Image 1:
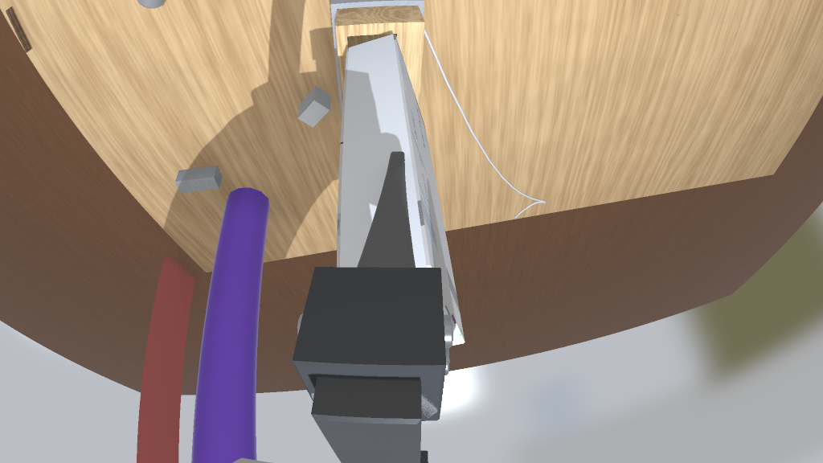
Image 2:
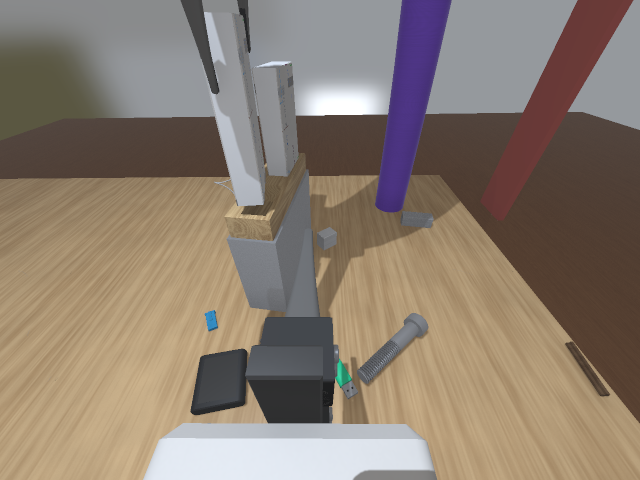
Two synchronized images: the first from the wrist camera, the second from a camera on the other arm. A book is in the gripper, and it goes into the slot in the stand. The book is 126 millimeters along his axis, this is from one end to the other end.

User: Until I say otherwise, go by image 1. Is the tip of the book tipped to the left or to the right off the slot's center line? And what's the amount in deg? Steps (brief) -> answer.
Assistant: Tip at (389, 89)
30 mm back along its center line: (392, 123)
If it were straight, that would be at (394, 123)
The difference has a component of 1.9 px to the left
At about 2.18 px/mm, that's 1.9 / 2.18 = 0.9 mm
Its tail end leans asin(0.9 / 30) = 2° that way, so its tip points to the right
Final answer: 2 degrees right
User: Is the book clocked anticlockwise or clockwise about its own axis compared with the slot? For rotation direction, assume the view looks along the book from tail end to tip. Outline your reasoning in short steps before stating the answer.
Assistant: Across its tip, its midline runs from (367, 95) to (410, 83)
Matched to the slot, that would run from (366, 90) to (411, 88)
So it's rolled about 17° anticlockwise
Final answer: Anticlockwise
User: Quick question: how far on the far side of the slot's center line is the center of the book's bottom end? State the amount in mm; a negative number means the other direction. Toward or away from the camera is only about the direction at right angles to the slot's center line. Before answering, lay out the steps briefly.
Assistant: Image 1: tip at (389, 89), slot at (373, 84)
Image 2: tip at (252, 189), slot at (263, 198)
Let g be the gap along the axis, d the offset away from image 1's camera, and s the offset to the right in image 1
s ≈ 7.8 mm
In image 1 it looks 3.5 mm out along the axis: 0.53 g + 0.85 d - 0.03 s = 3.5
In image 2 it looks 10.4 mm out along the axis: 0.87 g + 0.46 d + 0.16 s = 10.4
Solving: g = 12.2 mm, d = -3.2 mm
Final answer: -3.2
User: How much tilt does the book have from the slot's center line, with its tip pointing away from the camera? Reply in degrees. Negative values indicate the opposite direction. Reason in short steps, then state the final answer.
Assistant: If it were straight, the book would be seen about 33° from end-on
It's seen about 32° from end-on
Its tail end leans 33 - 32 = 1° nearer to the camera, so its tip points further from the camera
Final answer: 1
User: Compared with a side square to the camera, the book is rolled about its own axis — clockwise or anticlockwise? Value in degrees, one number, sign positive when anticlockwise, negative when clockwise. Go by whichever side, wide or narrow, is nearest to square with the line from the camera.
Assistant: 12
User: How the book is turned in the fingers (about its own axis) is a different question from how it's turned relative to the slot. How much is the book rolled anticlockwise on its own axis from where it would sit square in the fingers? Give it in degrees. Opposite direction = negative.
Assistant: 16
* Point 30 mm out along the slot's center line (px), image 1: (376, 116)
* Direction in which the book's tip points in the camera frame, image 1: [-0.10, -0.81, 0.58]
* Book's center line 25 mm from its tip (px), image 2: (248, 165)
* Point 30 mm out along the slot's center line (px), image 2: (258, 171)
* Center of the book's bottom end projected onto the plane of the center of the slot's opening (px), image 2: (255, 200)
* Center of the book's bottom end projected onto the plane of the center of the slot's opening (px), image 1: (387, 77)
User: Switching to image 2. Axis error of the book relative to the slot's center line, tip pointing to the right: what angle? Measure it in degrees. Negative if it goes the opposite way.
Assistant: -1
